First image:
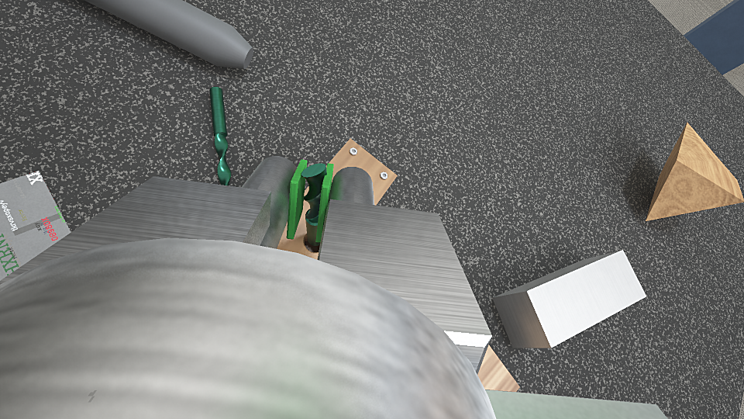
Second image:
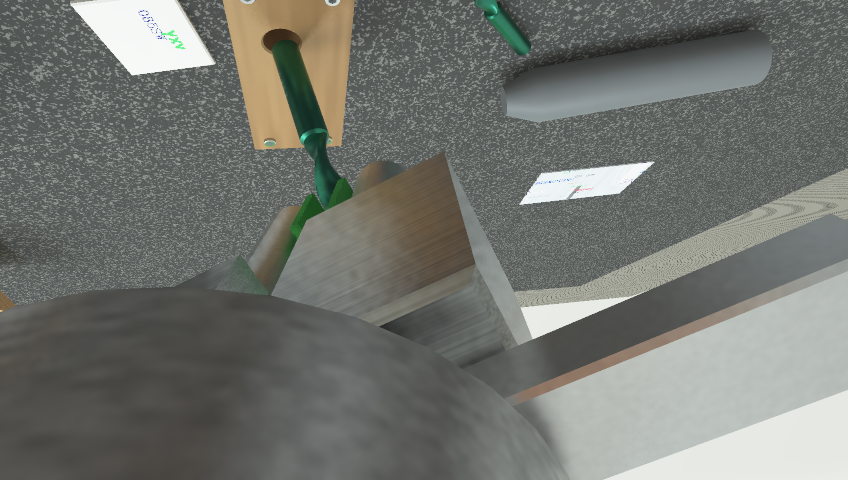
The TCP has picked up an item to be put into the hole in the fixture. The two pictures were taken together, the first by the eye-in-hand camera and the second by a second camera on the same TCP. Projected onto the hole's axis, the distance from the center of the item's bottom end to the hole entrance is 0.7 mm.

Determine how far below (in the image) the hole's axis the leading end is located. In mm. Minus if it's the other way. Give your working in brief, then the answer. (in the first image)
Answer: Leading end at [315, 238], hole at [315, 241]
Gap along the axis ≈ 0.7 mm
Pushed straight in, it lands at [315, 238]
Its miss has a component of 2.8 px toward the top of the picture
Scale that way ≈ 2.22 px/mm
Offset = 2.8 / 2.22 = 1.3 mm
Answer: -1.3

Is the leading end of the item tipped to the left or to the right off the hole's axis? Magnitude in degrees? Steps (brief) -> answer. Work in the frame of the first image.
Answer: Leading end at [315, 238]
50 mm back along its center line: [314, 195]
If it were straight, that would be at [346, 198]
The difference has a component of 31.7 px to the left
At about 3.13 px/mm, that's 31.7 / 3.13 = 10.1 mm
Its tail end leans asin(10.1 / 50) = 12° that way, so its leading end points to the right
Answer: 12 degrees right
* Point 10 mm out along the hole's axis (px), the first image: [319, 235]
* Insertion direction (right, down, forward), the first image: [-0.33, 0.34, 0.88]
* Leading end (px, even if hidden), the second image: [284, 48]
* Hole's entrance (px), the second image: [281, 43]
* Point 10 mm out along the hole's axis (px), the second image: [284, 75]
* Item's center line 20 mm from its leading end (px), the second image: [304, 106]
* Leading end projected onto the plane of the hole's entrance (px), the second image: [284, 46]

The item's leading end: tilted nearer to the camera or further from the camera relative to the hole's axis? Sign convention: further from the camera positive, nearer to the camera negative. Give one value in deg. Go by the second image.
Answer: 7

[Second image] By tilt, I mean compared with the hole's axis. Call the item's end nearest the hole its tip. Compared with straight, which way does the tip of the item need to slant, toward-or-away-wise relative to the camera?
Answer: Toward the camera
